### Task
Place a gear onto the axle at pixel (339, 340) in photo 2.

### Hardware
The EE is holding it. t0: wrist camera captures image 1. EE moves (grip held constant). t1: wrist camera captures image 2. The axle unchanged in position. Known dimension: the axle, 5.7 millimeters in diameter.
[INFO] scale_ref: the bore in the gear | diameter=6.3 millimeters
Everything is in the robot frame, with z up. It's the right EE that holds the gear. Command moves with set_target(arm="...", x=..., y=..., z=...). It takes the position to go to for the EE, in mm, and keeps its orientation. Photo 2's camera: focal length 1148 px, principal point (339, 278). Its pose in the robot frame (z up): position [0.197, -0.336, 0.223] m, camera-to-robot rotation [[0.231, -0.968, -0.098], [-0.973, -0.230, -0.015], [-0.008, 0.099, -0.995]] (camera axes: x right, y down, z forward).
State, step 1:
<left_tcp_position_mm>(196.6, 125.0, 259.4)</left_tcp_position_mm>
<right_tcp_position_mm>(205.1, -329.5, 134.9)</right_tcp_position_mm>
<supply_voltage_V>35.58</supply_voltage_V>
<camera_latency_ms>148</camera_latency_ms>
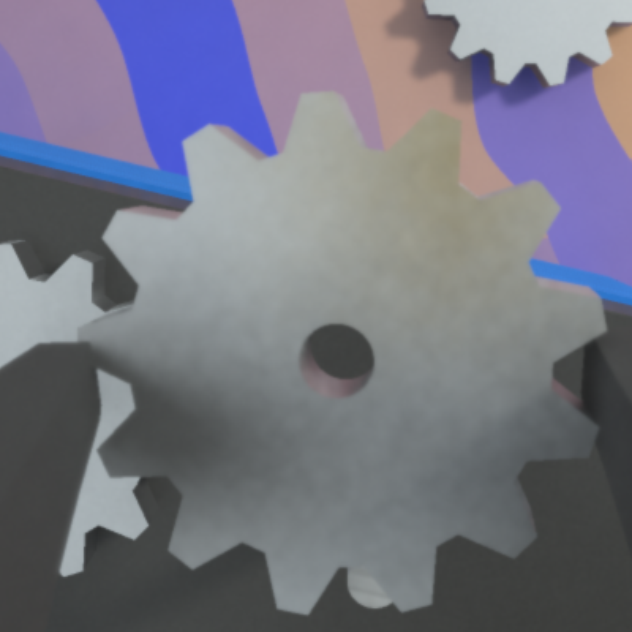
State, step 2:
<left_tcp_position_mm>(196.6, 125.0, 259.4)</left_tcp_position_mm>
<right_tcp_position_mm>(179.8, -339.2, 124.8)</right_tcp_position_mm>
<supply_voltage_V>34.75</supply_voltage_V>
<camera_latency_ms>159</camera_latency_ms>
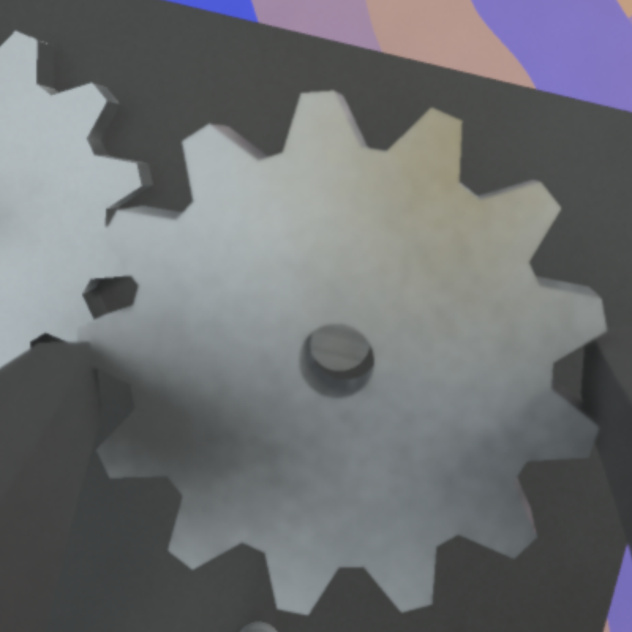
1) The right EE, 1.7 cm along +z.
set_target(arm="right", x=179.8, y=-339.2, z=141.8)
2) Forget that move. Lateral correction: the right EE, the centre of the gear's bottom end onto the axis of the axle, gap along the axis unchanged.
set_target(arm="right", x=179.7, y=-338.7, z=124.8)
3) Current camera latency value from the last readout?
159 ms
